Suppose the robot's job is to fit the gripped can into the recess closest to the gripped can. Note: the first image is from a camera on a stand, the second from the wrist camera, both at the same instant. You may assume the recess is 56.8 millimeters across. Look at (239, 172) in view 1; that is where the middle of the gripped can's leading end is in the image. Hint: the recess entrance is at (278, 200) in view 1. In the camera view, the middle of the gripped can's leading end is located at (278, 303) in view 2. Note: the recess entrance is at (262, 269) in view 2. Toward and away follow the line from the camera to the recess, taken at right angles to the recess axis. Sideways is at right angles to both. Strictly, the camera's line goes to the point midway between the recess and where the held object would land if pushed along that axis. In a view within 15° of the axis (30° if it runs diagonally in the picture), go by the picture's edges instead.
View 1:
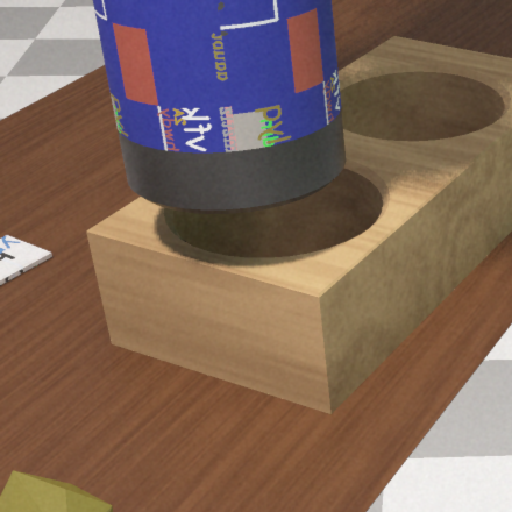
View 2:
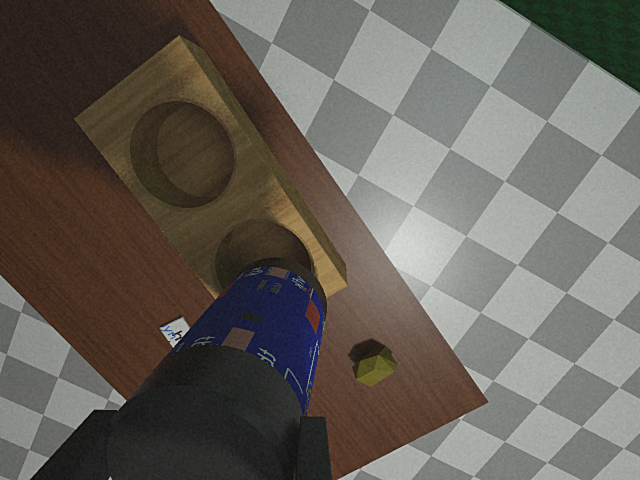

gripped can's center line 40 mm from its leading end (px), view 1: (217, 16)
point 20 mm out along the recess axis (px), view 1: (270, 134)
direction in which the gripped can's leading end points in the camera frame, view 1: [0.01, 0.87, 0.50]
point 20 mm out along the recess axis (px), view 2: (255, 283)
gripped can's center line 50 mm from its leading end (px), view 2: (253, 354)
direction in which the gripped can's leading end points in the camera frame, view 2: [0.11, -0.27, 0.96]
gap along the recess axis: 16.9 mm
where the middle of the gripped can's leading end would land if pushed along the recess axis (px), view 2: (282, 290)
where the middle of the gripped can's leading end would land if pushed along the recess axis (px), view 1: (247, 230)

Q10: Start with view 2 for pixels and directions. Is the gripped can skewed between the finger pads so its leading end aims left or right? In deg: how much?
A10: right, 5 degrees

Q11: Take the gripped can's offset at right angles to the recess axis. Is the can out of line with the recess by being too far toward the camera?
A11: No

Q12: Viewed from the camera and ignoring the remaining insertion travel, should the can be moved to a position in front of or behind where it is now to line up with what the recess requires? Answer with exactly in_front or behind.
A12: in_front

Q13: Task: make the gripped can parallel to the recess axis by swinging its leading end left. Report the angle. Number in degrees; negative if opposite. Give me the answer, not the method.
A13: 4

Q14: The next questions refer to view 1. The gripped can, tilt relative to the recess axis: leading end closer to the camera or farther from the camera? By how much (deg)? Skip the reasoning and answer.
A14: closer, 4 degrees
